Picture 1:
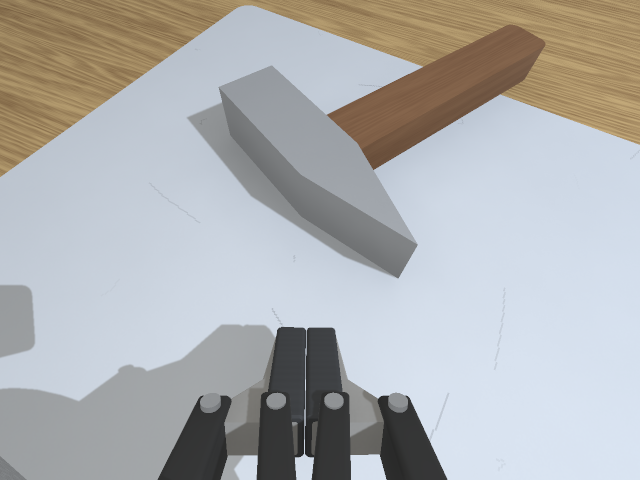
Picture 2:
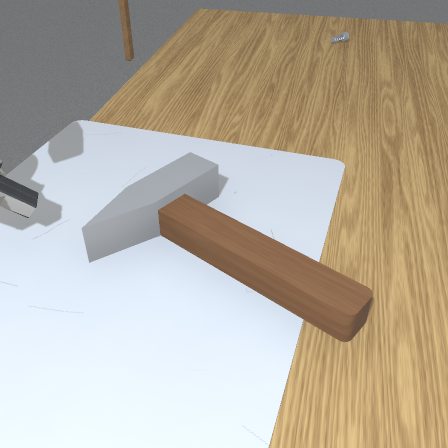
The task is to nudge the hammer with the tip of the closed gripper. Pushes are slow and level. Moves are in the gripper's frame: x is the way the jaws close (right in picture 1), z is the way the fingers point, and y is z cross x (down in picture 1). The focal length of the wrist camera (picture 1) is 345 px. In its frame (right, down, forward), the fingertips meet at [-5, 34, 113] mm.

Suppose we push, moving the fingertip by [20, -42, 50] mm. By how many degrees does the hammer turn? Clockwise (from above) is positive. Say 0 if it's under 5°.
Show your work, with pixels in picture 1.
The push goes from [306, 343] to [355, 188].
In picture 1, it goes mostly up.
The center of mass is at [315, 150]. Projected to the push's height, it's at [316, 132].
The push's line passes right of the center of mass.
Pushing up, right of the center of mass, turns it counterclockwise.
Answer: -16
